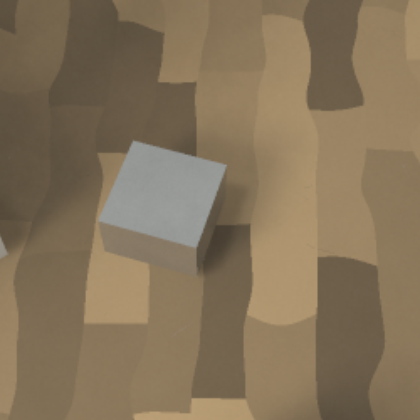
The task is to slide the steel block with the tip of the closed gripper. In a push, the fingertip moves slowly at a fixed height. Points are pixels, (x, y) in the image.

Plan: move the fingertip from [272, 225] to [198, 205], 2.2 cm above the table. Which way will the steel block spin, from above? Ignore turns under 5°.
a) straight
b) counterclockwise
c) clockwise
a
